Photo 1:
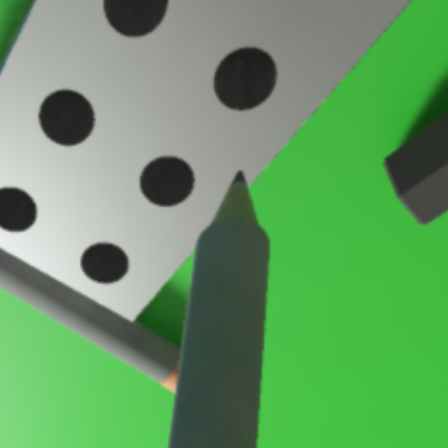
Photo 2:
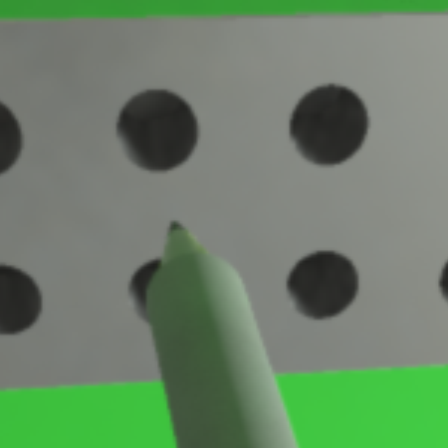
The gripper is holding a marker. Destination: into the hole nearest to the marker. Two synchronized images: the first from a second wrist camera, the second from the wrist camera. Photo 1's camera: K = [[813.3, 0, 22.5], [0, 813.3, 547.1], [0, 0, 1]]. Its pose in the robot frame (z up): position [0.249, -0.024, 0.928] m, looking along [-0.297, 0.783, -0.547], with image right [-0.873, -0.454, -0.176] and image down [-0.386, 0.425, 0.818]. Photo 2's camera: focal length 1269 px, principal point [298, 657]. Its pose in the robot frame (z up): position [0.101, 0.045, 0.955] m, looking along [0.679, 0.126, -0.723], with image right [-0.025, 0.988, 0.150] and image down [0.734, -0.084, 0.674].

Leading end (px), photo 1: [240, 173]
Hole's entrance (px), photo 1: [244, 79]
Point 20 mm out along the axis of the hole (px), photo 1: [242, 124]
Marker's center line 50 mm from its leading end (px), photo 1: [223, 337]
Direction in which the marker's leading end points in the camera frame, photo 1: [0.20, -0.83, 0.52]
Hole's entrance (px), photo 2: [157, 131]
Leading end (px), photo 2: [174, 224]
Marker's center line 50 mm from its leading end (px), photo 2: [220, 389]
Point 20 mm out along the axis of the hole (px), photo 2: [165, 175]
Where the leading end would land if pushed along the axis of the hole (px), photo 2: [157, 131]
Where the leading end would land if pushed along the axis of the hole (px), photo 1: [245, 79]
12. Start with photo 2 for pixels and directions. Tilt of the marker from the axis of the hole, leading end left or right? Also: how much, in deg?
Left, 2.2°
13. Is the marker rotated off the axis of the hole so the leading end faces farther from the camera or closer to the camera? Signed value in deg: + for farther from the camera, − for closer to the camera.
-0.6
